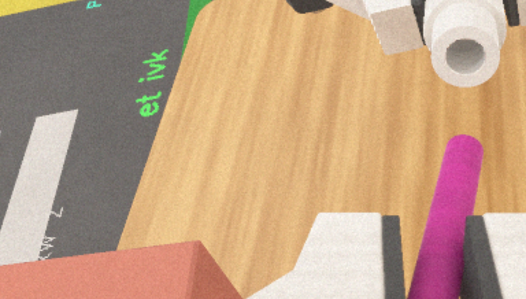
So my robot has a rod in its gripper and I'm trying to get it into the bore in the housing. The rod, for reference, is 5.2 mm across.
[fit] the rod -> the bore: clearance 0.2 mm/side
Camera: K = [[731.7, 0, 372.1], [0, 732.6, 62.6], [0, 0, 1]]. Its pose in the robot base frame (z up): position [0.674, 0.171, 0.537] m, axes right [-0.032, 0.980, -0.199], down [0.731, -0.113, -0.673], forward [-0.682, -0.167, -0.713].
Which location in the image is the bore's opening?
(465, 57)
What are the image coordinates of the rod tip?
(465, 148)
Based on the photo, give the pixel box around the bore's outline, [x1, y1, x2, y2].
[445, 39, 485, 74]
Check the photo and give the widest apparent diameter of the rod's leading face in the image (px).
30
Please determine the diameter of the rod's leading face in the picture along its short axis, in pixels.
25
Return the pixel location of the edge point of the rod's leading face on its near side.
(464, 135)
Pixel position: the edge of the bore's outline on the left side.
(445, 57)
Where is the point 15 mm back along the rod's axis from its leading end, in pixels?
(450, 215)
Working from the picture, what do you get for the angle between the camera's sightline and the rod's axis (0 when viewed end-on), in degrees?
33
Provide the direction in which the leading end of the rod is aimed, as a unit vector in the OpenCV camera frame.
[0.22, -0.43, 0.87]
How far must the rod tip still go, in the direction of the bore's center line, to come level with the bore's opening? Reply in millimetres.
9.7 mm
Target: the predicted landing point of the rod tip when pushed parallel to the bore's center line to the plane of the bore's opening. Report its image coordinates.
(464, 112)
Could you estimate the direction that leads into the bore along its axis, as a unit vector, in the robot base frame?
[-0.94, 0.00, -0.35]
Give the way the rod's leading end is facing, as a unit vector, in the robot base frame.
[-0.92, 0.12, -0.38]
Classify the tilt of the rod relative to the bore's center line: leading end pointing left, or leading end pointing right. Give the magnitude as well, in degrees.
7° right
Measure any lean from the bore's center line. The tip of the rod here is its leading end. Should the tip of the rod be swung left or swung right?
It should be swung left.
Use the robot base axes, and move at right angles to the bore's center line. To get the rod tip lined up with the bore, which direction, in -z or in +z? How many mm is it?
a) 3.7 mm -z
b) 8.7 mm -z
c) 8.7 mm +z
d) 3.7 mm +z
c
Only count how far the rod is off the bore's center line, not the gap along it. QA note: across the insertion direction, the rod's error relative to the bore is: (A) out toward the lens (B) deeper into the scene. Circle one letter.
B
